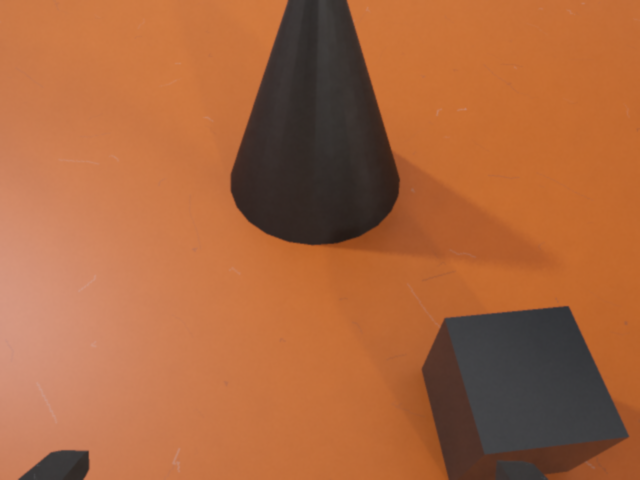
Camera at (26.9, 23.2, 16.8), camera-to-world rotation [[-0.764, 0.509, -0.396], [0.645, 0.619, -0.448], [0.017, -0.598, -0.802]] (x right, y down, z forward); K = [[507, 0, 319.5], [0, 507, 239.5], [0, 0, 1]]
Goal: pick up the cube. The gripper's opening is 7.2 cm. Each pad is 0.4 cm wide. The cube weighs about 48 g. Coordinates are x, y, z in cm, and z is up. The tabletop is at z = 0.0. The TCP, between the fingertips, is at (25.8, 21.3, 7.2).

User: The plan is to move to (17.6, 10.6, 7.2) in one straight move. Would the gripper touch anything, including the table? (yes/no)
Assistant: no

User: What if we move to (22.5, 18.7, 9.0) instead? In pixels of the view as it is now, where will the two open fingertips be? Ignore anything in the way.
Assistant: (156, 215) and (520, 225)

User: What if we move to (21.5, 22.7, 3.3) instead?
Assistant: (319, 430) and (596, 437)

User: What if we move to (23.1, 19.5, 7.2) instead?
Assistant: (168, 305) and (504, 314)

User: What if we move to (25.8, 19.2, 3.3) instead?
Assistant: (105, 430) and (385, 437)

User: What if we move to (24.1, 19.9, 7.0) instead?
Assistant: (138, 350) and (487, 359)

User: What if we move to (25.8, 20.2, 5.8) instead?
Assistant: (87, 430) and (431, 438)
